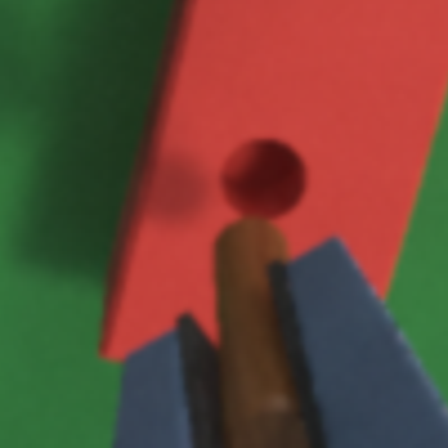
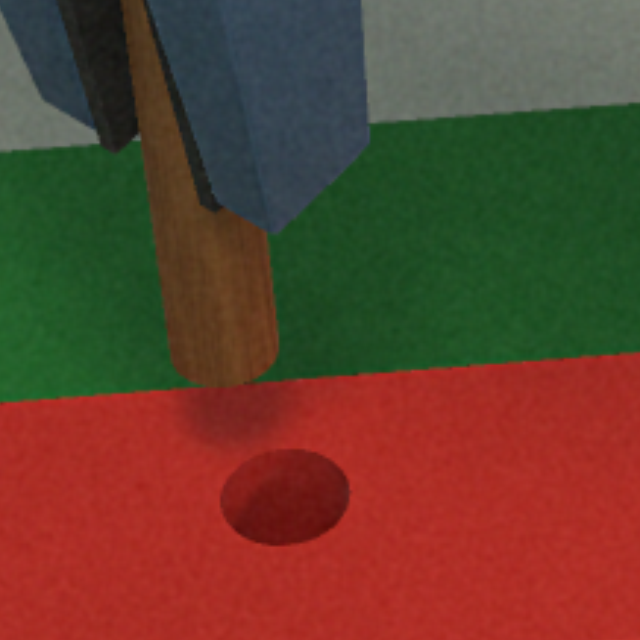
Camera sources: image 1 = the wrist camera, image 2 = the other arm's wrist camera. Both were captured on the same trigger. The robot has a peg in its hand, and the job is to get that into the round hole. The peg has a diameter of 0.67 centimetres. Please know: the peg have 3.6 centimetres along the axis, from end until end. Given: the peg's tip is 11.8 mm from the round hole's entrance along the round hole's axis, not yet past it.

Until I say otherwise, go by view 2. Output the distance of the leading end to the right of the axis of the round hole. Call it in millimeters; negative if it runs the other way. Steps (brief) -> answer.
Leading end at (225,355), round hole at (285,496)
Gap along the axis ≈ 11.8 mm
Pushed straight in, it lands at (241,486)
Its miss has a component of 41.8 px to the left
Scale that way ≈ 15.91 px/mm
Offset = 41.8 / 15.91 = 2.6 mm
=> -2.6

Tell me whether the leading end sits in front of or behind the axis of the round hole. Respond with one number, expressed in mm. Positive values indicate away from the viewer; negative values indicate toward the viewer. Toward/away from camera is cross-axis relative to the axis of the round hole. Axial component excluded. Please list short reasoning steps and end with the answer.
View 2: leading end at (225,355), round hole at (285,496)
View 1: leading end at (250,249), round hole at (263,179)
Let g be the gap along the axis, d the offset away from view 2's camera, and s the offset to the right in view 2
s ≈ -2.6 mm
In view 2 it looks 8.9 mm out along the axis: 0.67 g + 0.74 d + 0.01 s = 8.9
In view 1 it looks -2.1 mm across the axis (right is positive): -0.94 d + 0.33 s = -2.1
Solving: g = 11.9 mm, d = 1.3 mm
=> 1.3
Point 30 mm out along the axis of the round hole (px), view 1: (284,308)
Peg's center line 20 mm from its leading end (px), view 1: (261,346)
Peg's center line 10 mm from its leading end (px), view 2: (210,238)
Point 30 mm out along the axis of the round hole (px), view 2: (245,146)
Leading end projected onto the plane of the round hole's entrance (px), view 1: (244,203)
